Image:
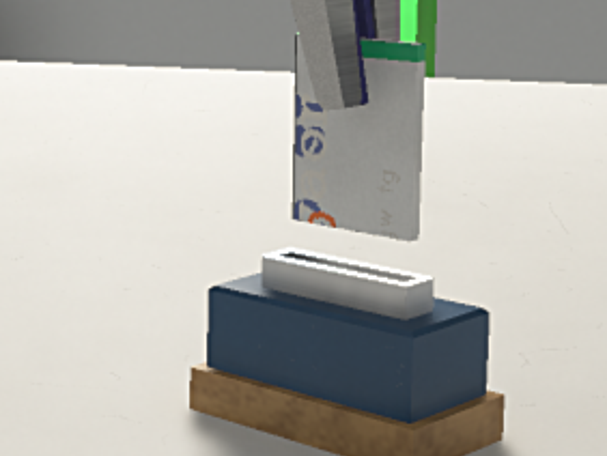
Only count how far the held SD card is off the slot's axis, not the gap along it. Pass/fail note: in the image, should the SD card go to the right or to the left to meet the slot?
To the left
